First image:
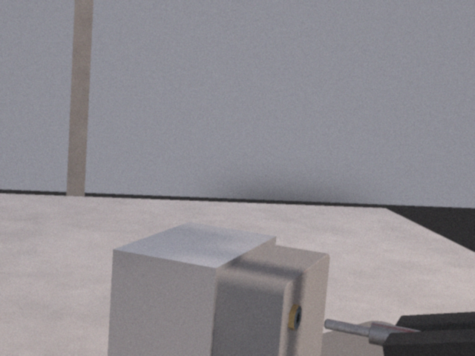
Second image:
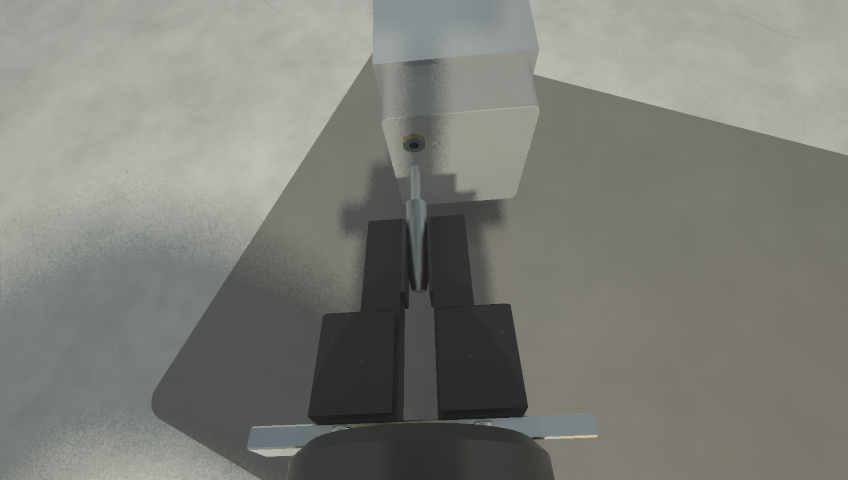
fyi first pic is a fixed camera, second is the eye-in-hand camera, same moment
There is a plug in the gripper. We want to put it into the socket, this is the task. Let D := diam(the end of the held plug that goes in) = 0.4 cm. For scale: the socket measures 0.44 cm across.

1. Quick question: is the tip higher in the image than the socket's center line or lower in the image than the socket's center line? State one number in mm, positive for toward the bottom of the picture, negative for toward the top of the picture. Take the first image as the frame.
0
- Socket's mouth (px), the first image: [297, 318]
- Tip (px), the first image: [325, 323]
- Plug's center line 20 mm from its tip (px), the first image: [376, 333]
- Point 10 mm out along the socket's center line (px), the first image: [322, 323]
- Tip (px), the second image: [414, 166]
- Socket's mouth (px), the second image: [414, 145]
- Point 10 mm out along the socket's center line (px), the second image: [414, 164]
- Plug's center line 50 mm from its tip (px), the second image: [418, 279]
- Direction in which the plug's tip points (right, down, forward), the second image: [-0.04, -0.92, 0.39]
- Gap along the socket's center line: 11 mm
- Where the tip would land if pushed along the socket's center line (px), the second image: [414, 145]
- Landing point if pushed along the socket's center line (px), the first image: [297, 318]
